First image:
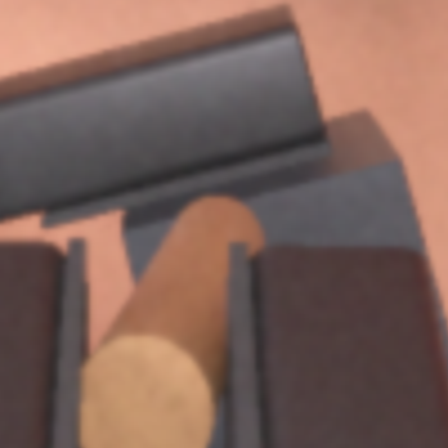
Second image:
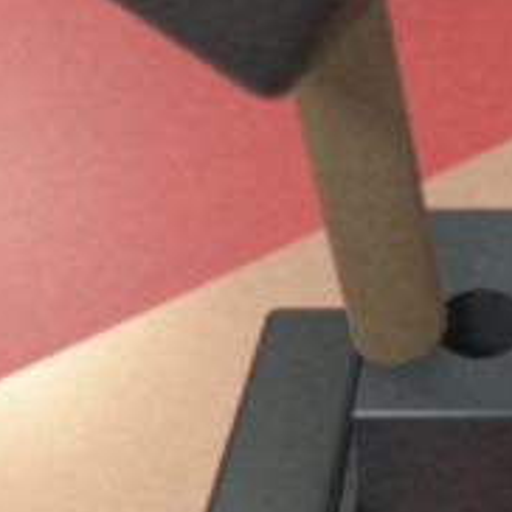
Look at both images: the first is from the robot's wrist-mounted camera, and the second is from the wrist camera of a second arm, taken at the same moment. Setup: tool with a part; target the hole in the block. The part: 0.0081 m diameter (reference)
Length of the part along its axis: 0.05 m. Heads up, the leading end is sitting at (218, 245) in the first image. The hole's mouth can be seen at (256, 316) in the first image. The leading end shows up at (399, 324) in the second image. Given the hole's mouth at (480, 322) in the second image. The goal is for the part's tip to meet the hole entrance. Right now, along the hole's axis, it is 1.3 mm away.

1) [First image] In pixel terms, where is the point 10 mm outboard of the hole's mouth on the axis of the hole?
(263, 354)
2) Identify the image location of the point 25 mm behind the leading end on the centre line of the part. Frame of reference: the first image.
(188, 310)
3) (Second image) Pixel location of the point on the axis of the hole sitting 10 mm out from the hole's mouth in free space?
(478, 227)
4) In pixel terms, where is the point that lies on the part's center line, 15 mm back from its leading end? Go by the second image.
(370, 188)
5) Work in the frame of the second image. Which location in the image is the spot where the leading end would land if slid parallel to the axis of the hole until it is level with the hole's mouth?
(400, 336)
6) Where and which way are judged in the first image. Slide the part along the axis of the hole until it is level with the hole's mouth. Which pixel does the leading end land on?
(217, 241)
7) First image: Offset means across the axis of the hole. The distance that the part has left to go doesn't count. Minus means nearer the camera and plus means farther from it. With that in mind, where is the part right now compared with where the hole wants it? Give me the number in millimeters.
-6.6 mm
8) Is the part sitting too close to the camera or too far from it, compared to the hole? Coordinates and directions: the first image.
Too close
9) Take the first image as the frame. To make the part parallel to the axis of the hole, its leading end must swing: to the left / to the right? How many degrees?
6 degrees left
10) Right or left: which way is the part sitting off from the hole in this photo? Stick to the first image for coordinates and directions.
left
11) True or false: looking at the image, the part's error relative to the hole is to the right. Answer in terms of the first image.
False
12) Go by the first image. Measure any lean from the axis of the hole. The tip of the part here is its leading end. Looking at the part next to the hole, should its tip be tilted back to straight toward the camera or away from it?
Its tip should be tilted back toward the camera.
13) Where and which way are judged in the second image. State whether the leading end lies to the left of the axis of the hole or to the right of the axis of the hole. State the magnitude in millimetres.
6.9 mm left
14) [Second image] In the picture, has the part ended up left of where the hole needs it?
Yes
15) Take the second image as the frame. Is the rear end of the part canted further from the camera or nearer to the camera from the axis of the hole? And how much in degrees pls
5 degrees nearer
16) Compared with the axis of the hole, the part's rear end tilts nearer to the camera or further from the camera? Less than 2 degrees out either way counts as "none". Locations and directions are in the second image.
Nearer
